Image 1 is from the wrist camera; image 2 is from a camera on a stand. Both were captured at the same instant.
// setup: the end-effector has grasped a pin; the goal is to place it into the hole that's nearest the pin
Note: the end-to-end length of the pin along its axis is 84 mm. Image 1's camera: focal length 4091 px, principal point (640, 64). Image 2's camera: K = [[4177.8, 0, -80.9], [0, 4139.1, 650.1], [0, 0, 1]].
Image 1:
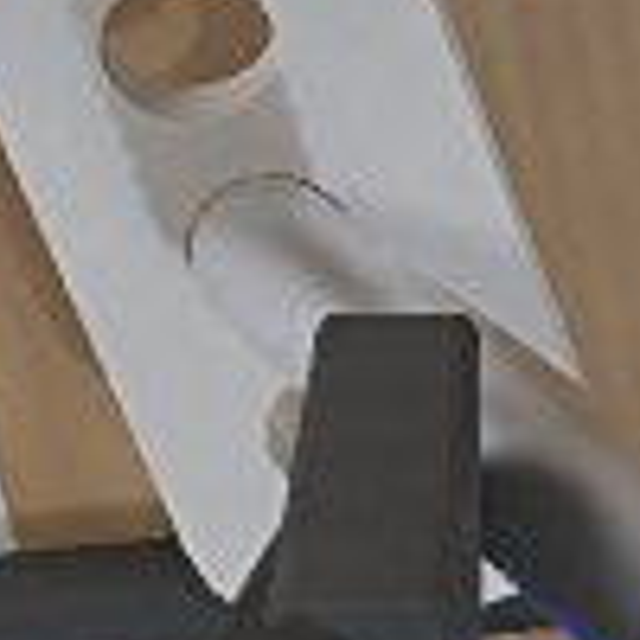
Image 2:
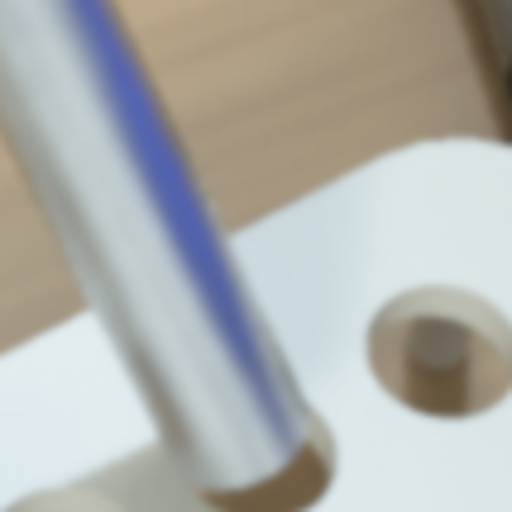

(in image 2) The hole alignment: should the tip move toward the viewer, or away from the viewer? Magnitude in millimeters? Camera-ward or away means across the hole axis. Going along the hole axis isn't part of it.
away, 1.0 mm
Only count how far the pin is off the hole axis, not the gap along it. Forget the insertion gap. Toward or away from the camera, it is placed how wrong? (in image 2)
Too much toward the camera
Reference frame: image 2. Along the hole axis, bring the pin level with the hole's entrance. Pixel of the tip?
(231, 459)
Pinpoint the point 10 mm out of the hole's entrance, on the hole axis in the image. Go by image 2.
(276, 380)
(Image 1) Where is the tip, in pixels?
(268, 255)
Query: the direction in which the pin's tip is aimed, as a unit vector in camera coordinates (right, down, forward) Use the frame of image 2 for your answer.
[0.36, 0.58, 0.73]
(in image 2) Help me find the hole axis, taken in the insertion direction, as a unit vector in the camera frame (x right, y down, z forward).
[-0.06, 0.46, 0.89]
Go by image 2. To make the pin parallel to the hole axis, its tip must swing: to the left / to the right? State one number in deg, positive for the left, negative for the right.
+26.3
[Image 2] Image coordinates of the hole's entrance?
(257, 452)
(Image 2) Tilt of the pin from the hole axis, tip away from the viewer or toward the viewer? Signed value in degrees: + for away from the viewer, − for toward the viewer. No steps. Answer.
-4.4
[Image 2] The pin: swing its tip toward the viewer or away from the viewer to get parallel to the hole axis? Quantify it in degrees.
away, 4.4°
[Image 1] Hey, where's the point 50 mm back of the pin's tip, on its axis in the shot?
(510, 453)
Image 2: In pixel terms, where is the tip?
(238, 430)
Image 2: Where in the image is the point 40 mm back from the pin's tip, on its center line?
(43, 39)
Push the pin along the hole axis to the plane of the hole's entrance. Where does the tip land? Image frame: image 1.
(268, 221)
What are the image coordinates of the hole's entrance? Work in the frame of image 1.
(270, 246)
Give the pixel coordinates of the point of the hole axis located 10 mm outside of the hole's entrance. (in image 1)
(268, 333)
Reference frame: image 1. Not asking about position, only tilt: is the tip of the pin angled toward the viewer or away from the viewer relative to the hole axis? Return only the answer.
away
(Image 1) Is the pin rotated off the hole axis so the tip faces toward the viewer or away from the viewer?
away
